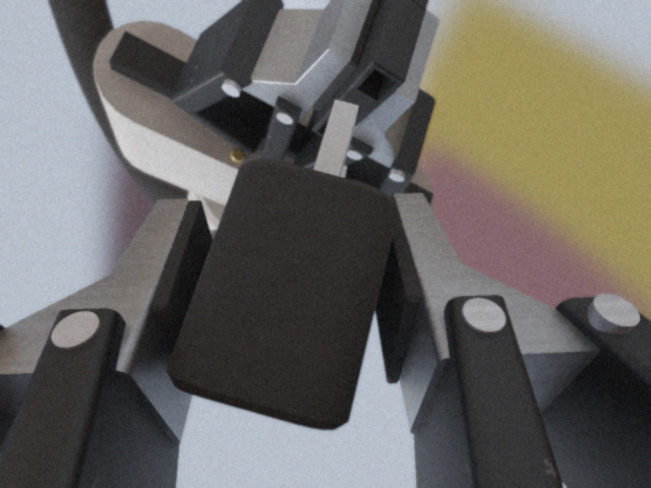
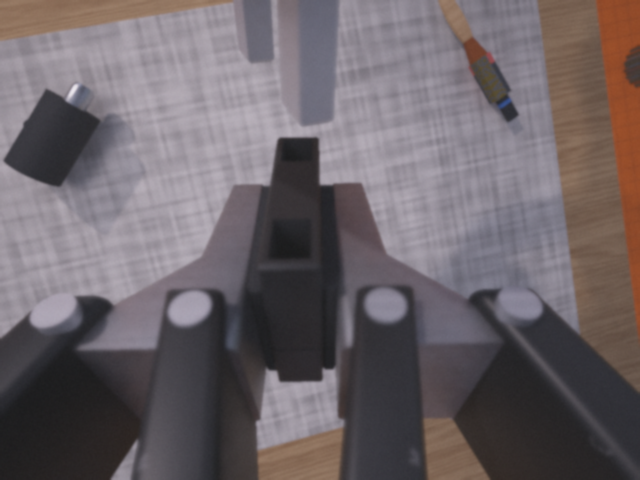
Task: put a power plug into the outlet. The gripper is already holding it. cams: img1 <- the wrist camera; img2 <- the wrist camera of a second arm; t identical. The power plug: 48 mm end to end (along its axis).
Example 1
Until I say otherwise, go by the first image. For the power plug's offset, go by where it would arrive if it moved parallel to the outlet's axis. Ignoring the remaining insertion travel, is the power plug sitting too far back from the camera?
No.
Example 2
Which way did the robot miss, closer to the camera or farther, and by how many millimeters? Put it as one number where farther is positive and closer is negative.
-6.9 mm
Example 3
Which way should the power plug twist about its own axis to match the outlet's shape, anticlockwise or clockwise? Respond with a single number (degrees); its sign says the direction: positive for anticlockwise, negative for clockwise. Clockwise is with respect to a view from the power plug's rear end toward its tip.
-22
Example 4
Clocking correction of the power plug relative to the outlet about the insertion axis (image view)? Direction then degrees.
CW 22 deg
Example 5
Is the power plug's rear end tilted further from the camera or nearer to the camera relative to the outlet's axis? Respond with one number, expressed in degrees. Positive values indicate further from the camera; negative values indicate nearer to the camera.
+1
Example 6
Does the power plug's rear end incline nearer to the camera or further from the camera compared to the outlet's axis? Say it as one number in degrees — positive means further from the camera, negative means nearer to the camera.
+1
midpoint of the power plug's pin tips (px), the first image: (341, 144)
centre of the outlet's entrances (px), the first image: (351, 110)
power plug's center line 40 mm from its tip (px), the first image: (283, 343)
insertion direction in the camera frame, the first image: [0.29, -0.92, 0.25]
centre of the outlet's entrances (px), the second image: (294, 187)
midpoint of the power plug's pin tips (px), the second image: (277, 82)
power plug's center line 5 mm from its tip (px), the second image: (275, 41)
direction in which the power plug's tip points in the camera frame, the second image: [-0.03, 0.73, 0.68]
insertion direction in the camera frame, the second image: [0.01, 0.73, 0.68]
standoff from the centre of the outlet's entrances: 12.6 mm
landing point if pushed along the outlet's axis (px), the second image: (285, 163)
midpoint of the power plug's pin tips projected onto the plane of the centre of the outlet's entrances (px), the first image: (358, 92)
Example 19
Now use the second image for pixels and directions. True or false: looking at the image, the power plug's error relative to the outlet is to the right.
False
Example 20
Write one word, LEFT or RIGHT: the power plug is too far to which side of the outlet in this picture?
LEFT
